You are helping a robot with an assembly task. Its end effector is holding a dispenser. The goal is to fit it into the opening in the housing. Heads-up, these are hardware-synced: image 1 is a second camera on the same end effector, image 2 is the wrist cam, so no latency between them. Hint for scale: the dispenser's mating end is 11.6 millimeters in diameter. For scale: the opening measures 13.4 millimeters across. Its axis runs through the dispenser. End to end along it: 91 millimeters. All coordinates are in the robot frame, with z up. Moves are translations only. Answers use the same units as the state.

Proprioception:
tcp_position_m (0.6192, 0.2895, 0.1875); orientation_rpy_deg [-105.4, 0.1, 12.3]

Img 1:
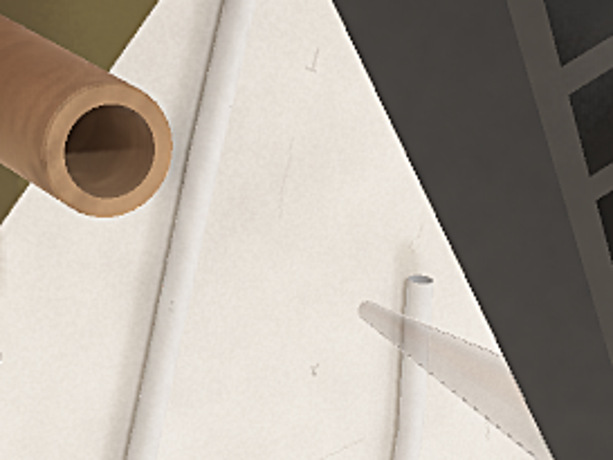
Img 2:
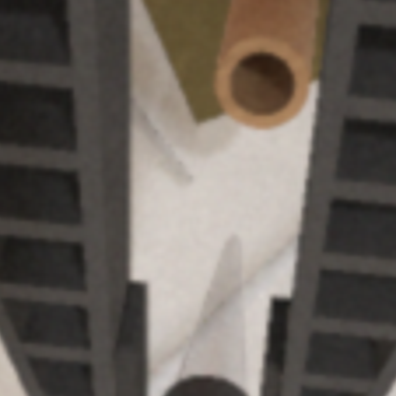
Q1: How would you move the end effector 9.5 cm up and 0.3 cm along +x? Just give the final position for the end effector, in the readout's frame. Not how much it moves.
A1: (0.6222, 0.2895, 0.2825)
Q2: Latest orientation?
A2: [-105.4, 0.1, 12.3]
